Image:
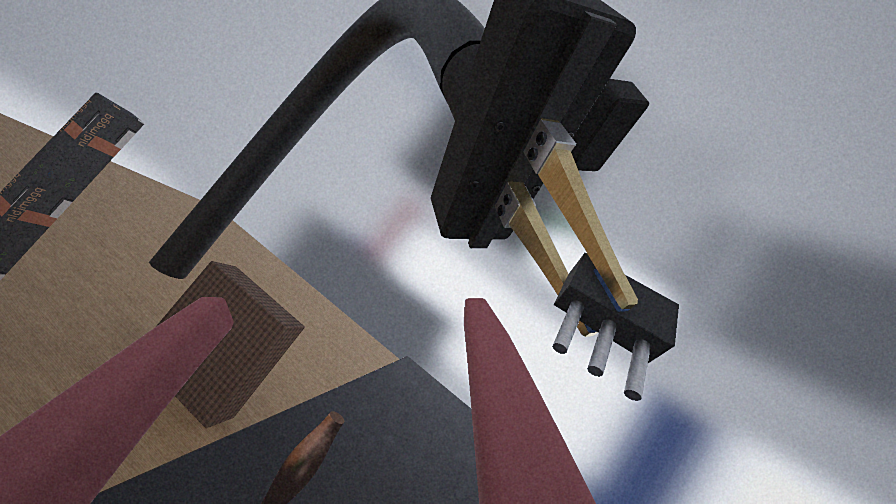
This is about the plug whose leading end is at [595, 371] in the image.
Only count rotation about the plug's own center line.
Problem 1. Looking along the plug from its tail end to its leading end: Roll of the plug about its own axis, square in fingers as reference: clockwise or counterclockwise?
clockwise
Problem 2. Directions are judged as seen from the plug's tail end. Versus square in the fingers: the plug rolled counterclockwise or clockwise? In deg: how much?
clockwise, 5°
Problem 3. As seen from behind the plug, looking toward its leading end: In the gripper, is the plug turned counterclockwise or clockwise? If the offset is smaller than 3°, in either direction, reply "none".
clockwise
